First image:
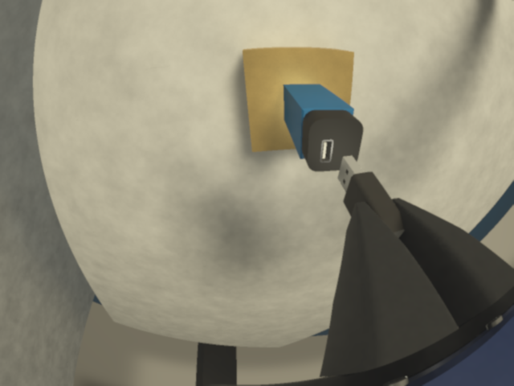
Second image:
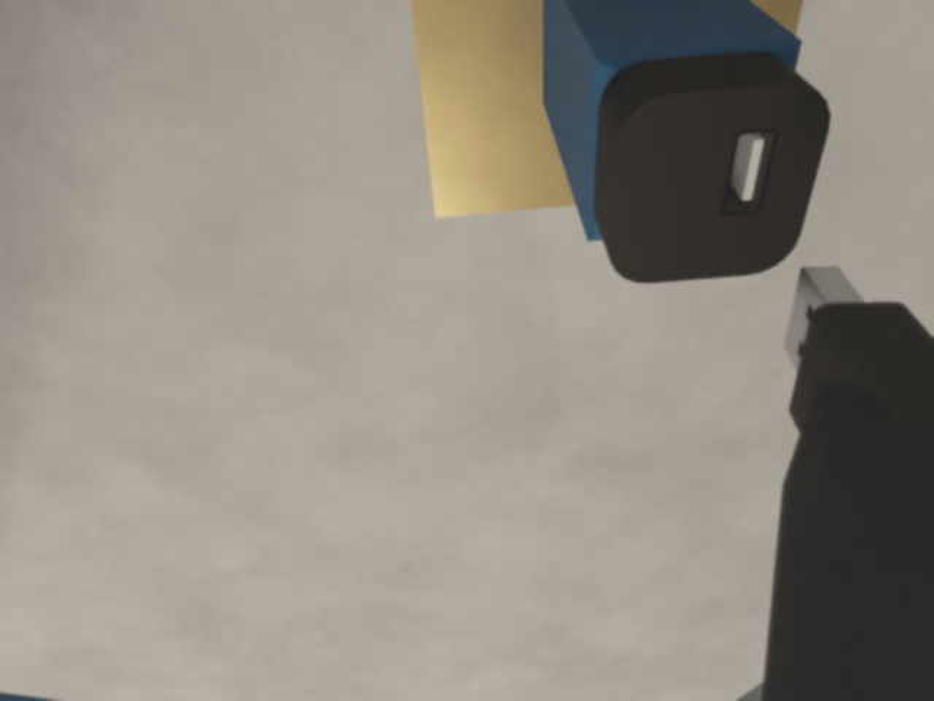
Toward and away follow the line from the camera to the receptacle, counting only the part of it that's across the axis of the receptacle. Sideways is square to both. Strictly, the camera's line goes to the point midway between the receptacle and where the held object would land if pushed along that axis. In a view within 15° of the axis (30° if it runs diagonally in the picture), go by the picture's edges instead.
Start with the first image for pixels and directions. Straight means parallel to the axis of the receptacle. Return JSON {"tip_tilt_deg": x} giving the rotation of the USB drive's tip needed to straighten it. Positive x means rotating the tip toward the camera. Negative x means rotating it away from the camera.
{"tip_tilt_deg": -9}

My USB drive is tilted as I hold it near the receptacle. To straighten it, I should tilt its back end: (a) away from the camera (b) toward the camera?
b

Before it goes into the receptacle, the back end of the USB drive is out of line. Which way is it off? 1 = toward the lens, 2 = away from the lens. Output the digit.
2

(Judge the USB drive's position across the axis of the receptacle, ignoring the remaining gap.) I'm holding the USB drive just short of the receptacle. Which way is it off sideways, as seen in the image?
Right.

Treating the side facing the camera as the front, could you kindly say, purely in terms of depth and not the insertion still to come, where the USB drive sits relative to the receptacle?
In front of it
